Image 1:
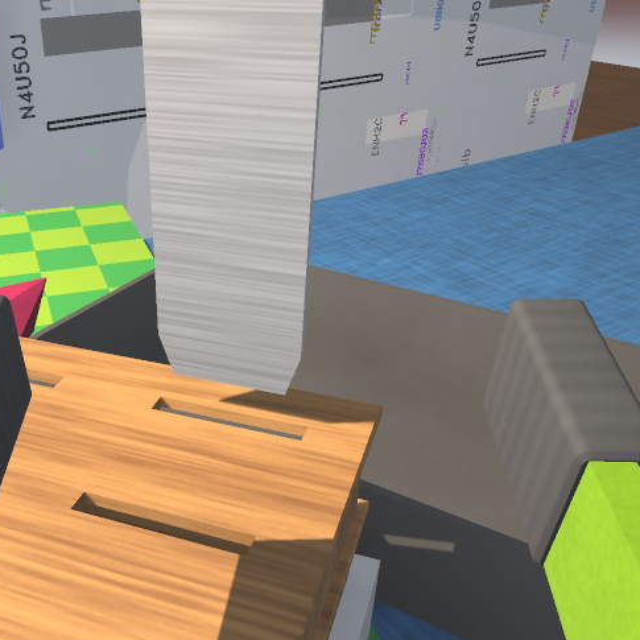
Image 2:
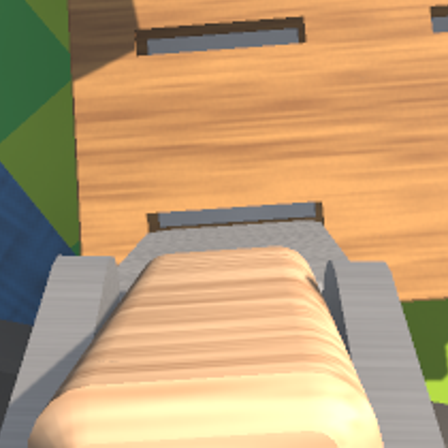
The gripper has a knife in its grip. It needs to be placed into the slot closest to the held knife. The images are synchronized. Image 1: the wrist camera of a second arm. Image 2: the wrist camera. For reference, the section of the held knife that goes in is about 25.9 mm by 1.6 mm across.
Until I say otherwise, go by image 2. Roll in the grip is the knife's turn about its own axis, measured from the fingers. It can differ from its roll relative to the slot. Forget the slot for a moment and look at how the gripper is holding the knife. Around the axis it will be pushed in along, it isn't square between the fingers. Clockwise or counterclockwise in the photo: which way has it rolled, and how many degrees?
counterclockwise, 5 degrees
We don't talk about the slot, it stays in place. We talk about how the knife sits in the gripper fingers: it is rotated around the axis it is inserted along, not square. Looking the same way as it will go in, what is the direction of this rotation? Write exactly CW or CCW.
CCW
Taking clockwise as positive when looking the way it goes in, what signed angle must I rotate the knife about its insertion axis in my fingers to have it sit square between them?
5°
